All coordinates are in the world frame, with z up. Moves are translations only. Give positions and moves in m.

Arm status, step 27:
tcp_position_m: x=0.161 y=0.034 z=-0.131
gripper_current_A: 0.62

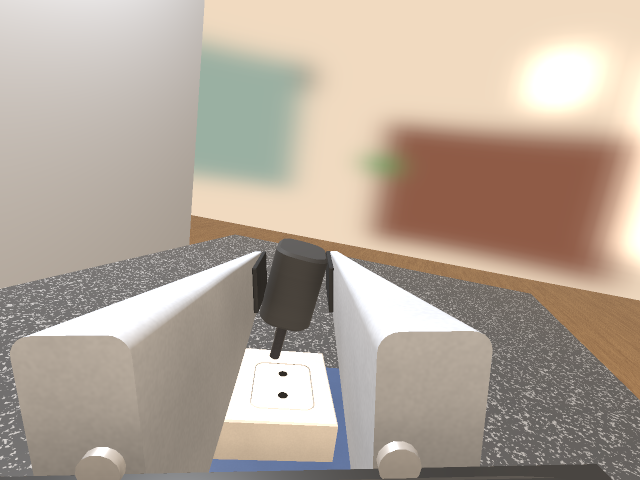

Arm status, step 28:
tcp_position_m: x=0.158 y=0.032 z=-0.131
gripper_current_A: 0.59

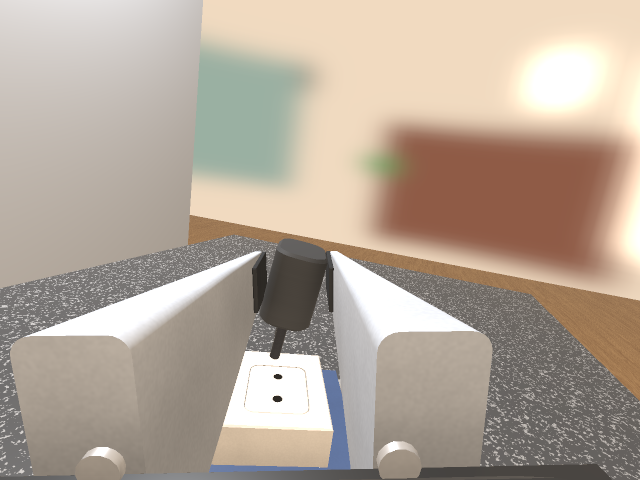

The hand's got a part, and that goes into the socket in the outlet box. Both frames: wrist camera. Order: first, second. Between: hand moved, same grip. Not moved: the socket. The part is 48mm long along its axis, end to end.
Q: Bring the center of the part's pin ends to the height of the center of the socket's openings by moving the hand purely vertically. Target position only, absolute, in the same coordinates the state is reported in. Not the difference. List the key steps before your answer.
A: Now at x=0.158 y=0.032 z=-0.131
Move by x=0.000 y=0.000 z=-0.034
x: 0.158 + 0.000 = 0.158
y: 0.032 + 0.000 = 0.032
z: -0.131 - 0.034 = -0.165
=> x=0.158 y=0.032 z=-0.165
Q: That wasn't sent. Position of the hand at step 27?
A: x=0.161 y=0.034 z=-0.131
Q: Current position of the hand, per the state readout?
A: x=0.158 y=0.032 z=-0.131
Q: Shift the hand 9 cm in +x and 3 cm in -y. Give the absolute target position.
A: x=0.248 y=0.002 z=-0.131
